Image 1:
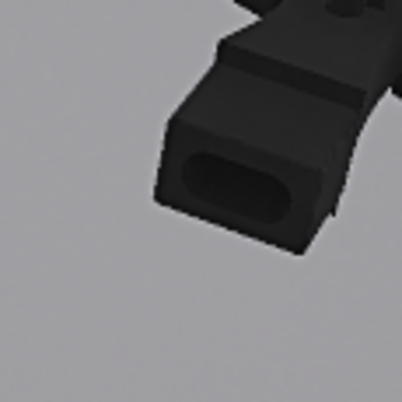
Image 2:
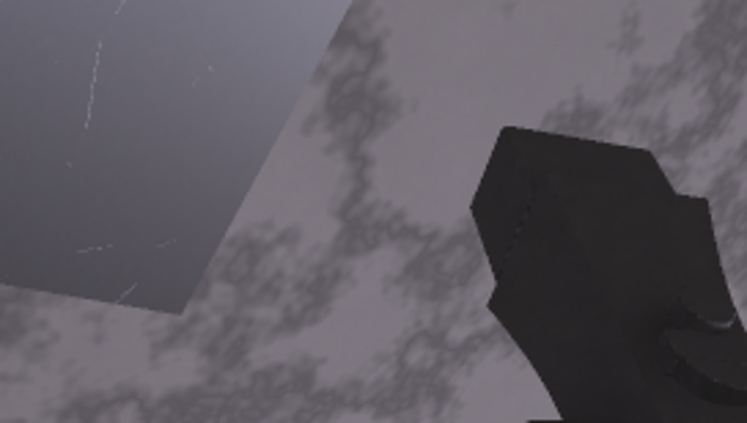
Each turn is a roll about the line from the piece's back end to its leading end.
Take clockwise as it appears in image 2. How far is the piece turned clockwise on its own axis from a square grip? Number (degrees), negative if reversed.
+11

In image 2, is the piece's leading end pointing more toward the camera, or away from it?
Away
